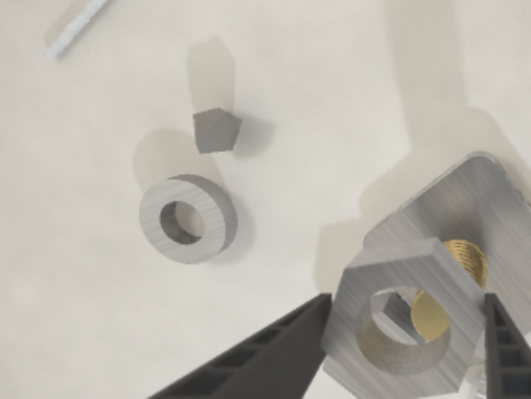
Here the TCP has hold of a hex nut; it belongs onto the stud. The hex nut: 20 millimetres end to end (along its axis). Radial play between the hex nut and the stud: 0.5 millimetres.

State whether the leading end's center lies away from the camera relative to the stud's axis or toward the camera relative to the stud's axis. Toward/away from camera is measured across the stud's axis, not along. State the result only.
toward

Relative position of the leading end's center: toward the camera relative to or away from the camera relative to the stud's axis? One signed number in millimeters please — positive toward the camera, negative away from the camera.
6.2

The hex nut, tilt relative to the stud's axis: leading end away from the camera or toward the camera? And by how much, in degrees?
7° away

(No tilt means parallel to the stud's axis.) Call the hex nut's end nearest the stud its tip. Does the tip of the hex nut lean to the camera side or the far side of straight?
It leans to the far side, by 7°.
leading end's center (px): (412, 305)
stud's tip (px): (446, 316)
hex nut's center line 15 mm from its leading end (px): (405, 324)
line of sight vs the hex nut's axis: 21°
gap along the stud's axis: 11.6 mm
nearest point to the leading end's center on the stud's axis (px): (442, 333)
